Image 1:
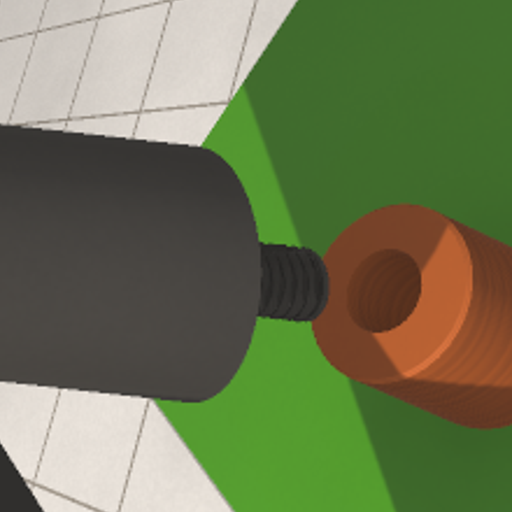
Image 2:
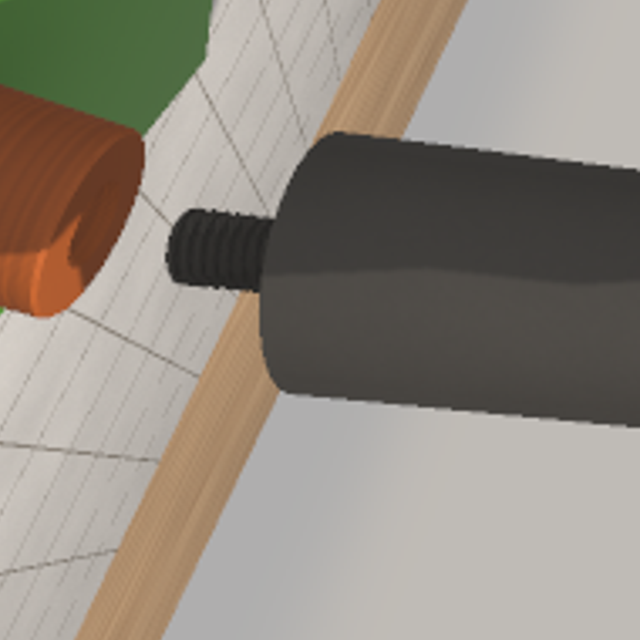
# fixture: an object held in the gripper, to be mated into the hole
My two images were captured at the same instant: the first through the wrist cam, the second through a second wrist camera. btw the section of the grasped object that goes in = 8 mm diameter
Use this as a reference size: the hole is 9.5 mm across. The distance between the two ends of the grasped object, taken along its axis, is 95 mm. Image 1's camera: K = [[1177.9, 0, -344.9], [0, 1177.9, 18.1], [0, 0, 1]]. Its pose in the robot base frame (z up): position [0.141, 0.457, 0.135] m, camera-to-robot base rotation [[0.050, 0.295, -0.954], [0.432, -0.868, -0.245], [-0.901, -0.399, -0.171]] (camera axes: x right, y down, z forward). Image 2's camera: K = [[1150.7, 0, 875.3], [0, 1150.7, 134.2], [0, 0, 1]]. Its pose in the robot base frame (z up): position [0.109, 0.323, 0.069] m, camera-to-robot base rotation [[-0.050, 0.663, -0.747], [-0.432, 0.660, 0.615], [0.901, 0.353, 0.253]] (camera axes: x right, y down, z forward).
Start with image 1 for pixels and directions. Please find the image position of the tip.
[307, 285]
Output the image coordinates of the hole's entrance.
[382, 290]
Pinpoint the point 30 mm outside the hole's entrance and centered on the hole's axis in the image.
[153, 186]
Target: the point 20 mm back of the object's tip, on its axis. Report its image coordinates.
[126, 264]
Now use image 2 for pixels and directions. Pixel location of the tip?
[185, 245]
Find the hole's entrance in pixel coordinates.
[94, 223]
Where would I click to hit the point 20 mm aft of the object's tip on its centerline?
[388, 268]
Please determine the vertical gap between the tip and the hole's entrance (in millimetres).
9
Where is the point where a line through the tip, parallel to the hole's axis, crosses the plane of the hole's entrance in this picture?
[88, 215]
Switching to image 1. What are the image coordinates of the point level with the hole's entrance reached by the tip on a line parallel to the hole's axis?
[375, 315]
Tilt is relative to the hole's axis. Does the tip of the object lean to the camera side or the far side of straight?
It leans to the camera side, by 5°.
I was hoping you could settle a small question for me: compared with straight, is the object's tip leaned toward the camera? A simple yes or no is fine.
Yes
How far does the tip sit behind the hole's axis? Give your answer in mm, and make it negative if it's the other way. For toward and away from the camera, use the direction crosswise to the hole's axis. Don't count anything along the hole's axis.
-1
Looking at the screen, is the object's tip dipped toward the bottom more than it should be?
No
